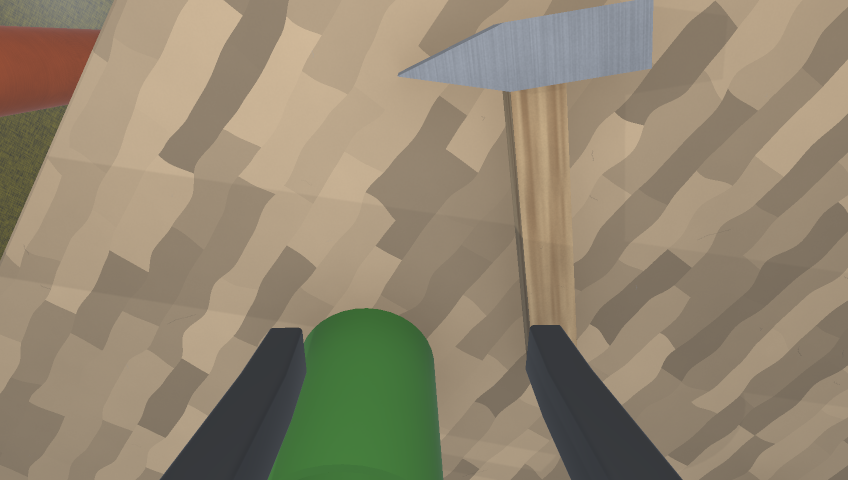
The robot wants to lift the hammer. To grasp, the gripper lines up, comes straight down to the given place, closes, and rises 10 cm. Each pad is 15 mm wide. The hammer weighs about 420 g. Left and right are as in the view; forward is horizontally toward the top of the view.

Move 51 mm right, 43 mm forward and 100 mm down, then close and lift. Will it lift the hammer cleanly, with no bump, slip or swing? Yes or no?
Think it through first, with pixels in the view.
Open fingertips: [459, 130] and [598, 130]
Their height above the table: 11 mm
Way in: clear.
The fingers overlap it by 8 mm from their tips.
Width at the pads: 23 mm
Once gripped, the pads press on it about 5° from head-on.
Weight: about 420 g
Center of mass: [540, 70], 24 mm horizontally from the middle of where it's gripped
The pads can hold that.
Answer: Yes
